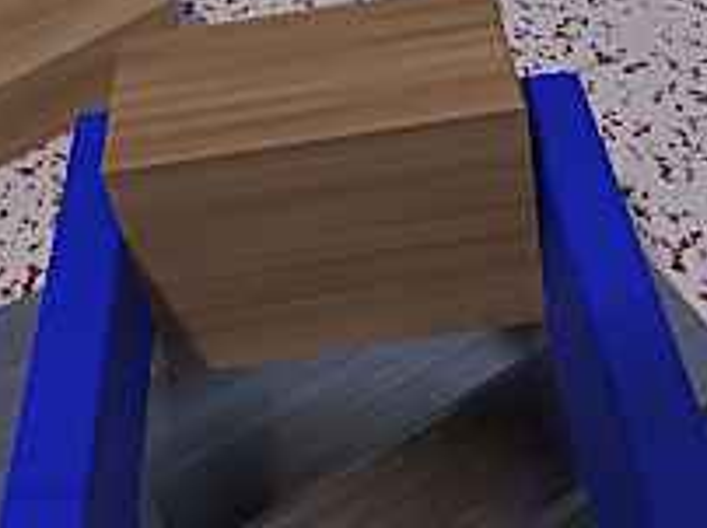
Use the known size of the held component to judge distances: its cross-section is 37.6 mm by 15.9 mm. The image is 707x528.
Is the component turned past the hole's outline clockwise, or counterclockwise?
clockwise

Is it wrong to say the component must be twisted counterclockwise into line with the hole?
No

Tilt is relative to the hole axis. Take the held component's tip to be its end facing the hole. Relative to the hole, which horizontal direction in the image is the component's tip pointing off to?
Right

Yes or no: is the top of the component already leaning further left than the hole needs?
yes

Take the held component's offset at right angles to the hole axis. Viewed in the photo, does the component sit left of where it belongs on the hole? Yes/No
No

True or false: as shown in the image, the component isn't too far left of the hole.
True

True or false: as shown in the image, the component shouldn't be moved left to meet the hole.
False

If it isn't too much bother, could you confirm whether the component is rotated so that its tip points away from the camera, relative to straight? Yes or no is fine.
Yes

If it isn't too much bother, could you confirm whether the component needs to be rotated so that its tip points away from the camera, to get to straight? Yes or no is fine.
No

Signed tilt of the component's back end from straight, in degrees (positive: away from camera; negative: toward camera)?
-2°
